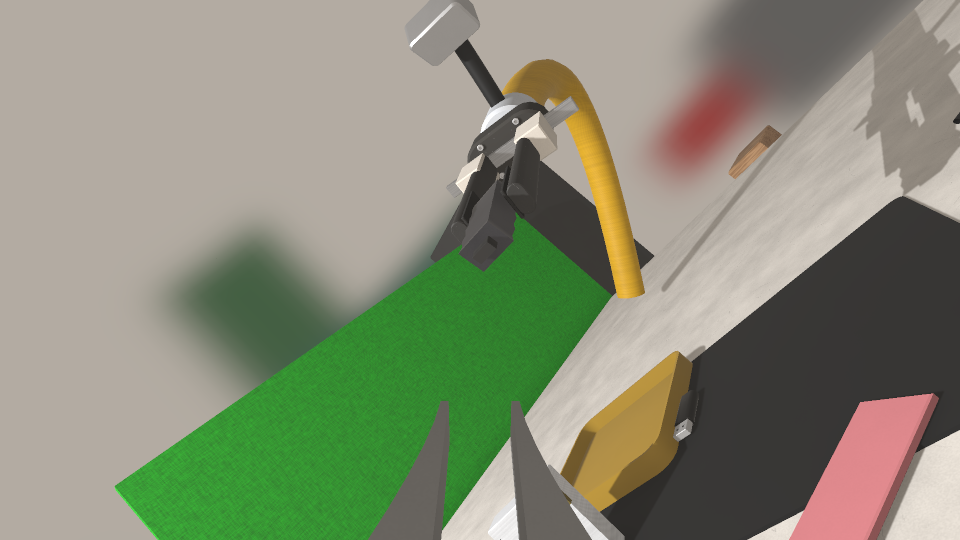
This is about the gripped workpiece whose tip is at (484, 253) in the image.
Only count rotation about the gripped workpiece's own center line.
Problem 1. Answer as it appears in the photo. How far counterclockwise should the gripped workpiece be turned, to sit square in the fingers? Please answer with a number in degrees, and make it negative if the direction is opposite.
-14.1

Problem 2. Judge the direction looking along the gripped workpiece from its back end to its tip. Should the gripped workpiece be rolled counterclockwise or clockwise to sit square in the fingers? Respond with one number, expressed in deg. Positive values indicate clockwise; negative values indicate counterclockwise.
-14.1
